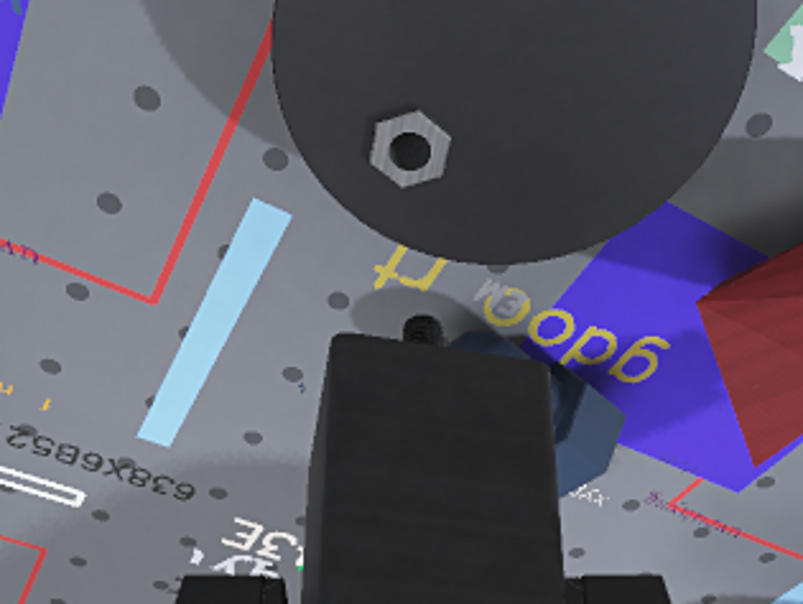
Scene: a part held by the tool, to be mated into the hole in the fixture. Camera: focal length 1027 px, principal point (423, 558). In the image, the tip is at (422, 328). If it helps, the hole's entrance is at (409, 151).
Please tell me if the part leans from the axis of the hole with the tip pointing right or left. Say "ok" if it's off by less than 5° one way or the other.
ok
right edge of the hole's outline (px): (431, 152)
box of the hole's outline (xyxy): [388, 132, 431, 170]
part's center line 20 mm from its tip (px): (422, 428)
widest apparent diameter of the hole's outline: 43 px
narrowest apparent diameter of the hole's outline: 38 px
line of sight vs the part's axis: 41°
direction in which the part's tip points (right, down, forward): [0.00, -0.81, 0.59]

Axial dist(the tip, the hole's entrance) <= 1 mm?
no
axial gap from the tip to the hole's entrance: 0.0453 m
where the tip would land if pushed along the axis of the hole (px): (422, 151)
